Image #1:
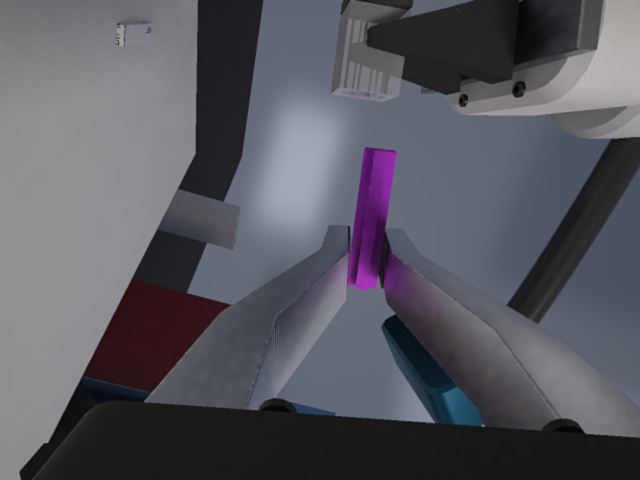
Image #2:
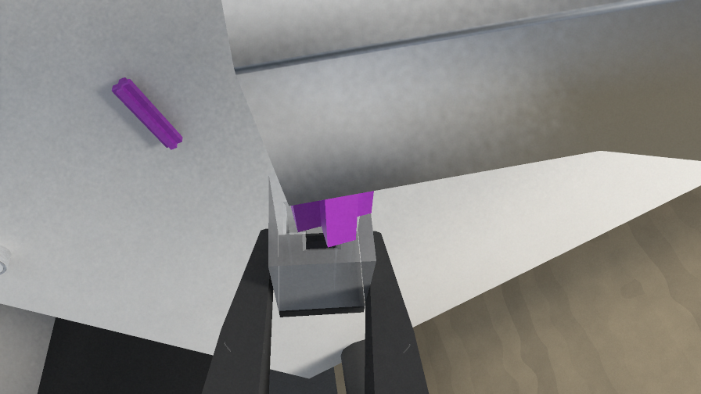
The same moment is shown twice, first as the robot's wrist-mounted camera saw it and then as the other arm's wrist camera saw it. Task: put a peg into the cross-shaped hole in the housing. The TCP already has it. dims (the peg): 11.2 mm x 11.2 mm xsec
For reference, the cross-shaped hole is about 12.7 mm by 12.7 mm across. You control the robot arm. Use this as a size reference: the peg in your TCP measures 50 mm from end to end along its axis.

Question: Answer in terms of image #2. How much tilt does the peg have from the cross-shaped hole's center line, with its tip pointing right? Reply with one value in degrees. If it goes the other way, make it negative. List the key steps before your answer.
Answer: Tip at (331, 212)
10 mm back along its center line: (329, 177)
If it were straight, that would be at (332, 176)
The difference has a component of 2.8 px left
At about 7.59 px/mm, that's 2.8 / 7.59 = 0.4 mm
Its rear end leans asin(0.4 / 10) = 2° that way, so its tip points right
Answer: 2

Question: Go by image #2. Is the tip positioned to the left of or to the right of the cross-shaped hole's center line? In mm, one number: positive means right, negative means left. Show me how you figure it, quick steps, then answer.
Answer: Tip at (331, 212), cross-shaped hole at (320, 216)
Gap along the axis ≈ 16.6 mm
Pushed straight in, it lands at (329, 257)
Its miss has a component of 9.9 px right
Scale that way ≈ 5.48 px/mm
Offset = 9.9 / 5.48 = 1.8 mm
Answer: 1.8

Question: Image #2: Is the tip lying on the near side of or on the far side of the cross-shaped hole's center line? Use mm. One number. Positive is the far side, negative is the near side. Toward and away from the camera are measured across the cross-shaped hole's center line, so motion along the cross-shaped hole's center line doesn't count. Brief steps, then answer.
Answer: Image #2: tip at (331, 212), cross-shaped hole at (320, 216)
Image #1: tip at (380, 148), cross-shaped hole at (362, 95)
Let g be the gap along the axis, d the offset away from image #2's camera, and s the offset to the right in image #2
s ≈ 1.8 mm
In image #2 it looks 0.5 mm out along the axis: 0.48 g + 0.88 d - 0.02 s = 0.5
In image #1 it looks 16.5 mm out along the axis: 0.99 g - 0.04 d - 0.13 s = 16.5
Solving: g = 16.6 mm, d = -8.4 mm
Answer: -8.4

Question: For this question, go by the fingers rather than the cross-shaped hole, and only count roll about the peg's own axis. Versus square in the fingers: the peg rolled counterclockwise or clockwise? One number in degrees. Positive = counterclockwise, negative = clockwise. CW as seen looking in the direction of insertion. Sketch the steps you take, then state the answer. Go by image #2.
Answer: Across its tip, its midline runs from (299, 220) to (362, 204)
Square in the fingers, that would run from (299, 219) to (362, 206)
So it's rolled about 3° counterclockwise
Answer: 3

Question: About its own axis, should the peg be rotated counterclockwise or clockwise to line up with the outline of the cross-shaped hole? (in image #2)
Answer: Clockwise

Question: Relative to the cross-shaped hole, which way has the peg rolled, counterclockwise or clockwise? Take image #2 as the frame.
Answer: Counterclockwise
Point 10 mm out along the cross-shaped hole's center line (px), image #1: (358, 125)
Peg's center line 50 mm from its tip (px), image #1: (360, 285)
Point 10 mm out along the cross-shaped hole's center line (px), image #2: (320, 188)
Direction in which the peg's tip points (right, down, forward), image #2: [-0.02, 0.50, 0.87]
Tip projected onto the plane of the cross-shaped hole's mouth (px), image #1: (388, 98)
